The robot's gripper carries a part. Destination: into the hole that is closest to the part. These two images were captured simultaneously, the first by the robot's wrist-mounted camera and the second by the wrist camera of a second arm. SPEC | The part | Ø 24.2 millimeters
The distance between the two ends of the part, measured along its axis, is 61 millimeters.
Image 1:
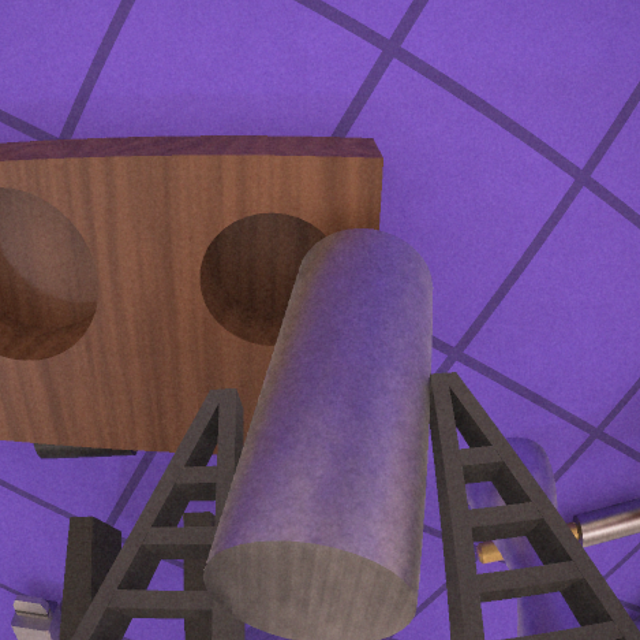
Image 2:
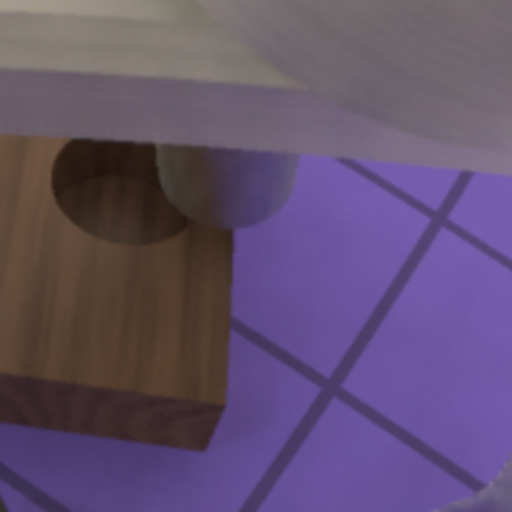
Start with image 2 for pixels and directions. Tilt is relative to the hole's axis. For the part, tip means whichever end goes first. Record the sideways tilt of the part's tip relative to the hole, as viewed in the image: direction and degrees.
Right, 7.7°
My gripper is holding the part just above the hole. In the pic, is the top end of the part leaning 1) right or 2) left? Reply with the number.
2
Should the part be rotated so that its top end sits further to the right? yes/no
yes
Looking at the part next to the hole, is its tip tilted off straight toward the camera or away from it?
Its tip is tilted off away from the camera.
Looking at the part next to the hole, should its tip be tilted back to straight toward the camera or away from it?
Its tip should be tilted back toward the camera.
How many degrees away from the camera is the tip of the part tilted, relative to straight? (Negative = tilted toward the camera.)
12.0°
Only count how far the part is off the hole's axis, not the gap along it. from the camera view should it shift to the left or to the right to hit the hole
to the left
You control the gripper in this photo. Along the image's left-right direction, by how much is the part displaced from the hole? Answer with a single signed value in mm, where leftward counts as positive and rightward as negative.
-16 mm
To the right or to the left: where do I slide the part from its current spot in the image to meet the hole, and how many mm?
To the left, 16 mm
